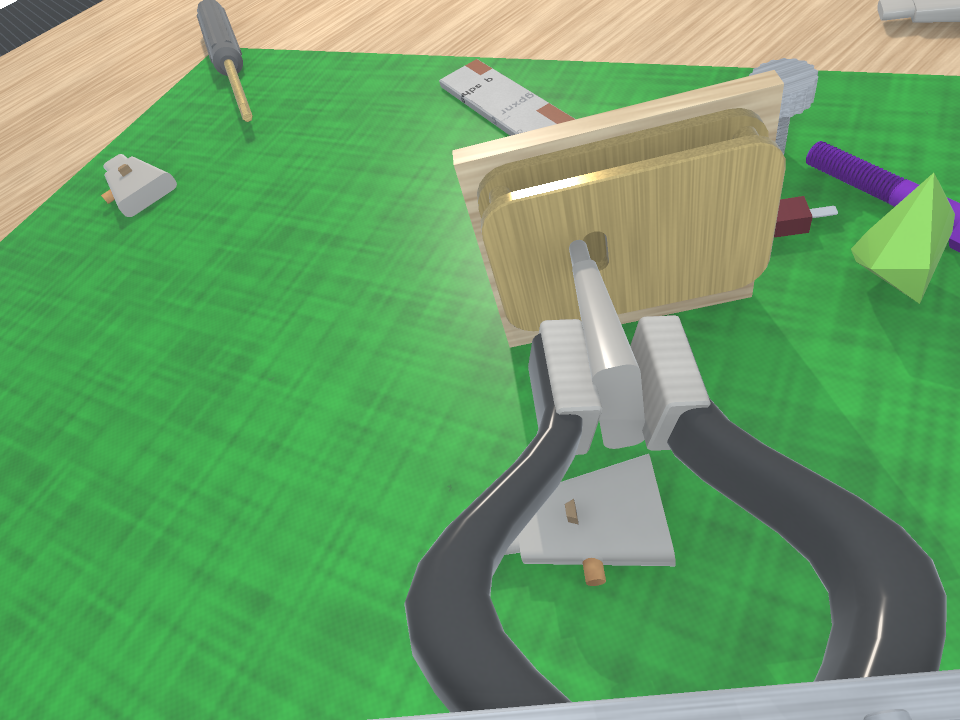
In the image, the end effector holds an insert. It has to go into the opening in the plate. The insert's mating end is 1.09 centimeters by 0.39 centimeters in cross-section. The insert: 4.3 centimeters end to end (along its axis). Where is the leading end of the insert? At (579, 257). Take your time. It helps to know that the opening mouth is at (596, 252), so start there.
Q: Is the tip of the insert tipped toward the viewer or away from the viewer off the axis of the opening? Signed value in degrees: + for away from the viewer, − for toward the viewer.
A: 3
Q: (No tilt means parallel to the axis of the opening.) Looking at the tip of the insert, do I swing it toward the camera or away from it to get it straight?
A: Toward
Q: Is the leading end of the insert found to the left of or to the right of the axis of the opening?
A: left
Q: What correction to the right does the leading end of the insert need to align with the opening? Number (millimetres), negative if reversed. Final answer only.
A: 3.9
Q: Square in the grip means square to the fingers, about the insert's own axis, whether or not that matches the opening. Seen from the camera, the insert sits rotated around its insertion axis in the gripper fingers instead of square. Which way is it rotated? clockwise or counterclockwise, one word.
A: counterclockwise
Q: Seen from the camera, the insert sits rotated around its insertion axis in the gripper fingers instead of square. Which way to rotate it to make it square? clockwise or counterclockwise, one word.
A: clockwise
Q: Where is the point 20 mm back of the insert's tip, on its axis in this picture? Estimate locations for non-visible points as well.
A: (596, 320)
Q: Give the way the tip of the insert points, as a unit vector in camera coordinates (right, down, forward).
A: [-0.08, -0.75, 0.65]
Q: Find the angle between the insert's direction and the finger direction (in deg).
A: 3
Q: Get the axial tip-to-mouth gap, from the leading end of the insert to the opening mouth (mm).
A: 0.4
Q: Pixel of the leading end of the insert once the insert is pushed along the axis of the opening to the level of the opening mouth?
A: (579, 256)
